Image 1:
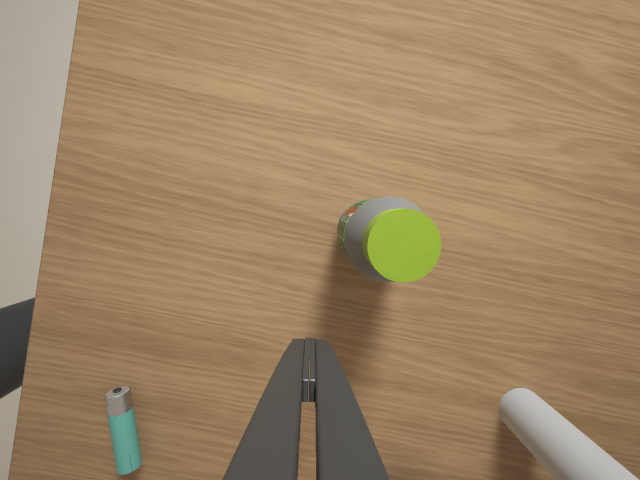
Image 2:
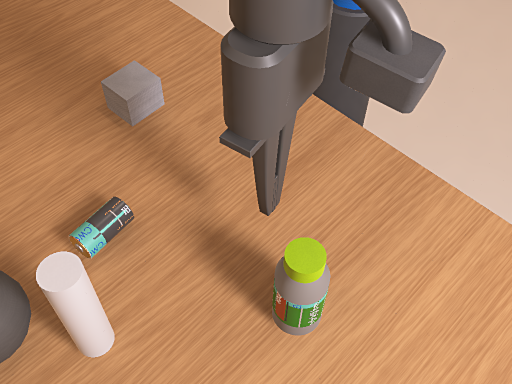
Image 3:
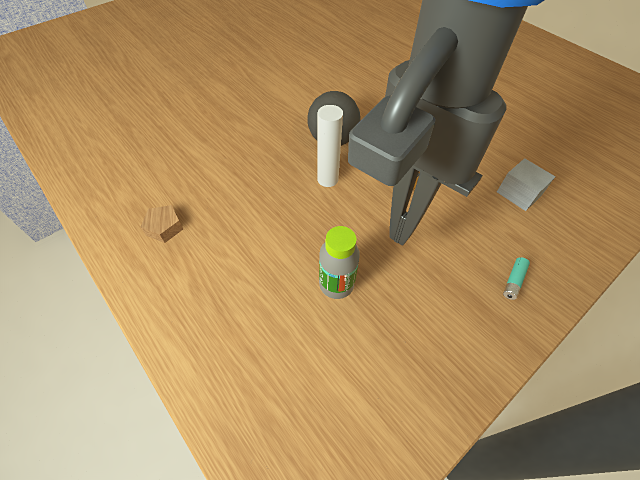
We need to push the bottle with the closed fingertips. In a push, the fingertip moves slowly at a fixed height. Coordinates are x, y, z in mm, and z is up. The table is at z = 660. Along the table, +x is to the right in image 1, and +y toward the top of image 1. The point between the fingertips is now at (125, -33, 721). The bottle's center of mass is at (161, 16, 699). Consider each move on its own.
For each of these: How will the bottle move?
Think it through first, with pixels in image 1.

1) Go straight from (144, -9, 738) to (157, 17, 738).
Center of mass: (380, 236)
Path: (355, 306) to (389, 242)
The push is 78 mm up, and the edge of the base is 19 mm past the center of mass.
Tipping takes table friction over about 0.2, and most tables have more.
Answer: It starts to tip over.

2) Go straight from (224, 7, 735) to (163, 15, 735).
Center of mass: (380, 236)
Path: (546, 263) to (400, 244)
The push is 75 mm up, and the edge of the base is 19 mm past the center of mass.
Tipping takes table friction over about 0.3, and most tables have more.
Answer: It starts to tip over.
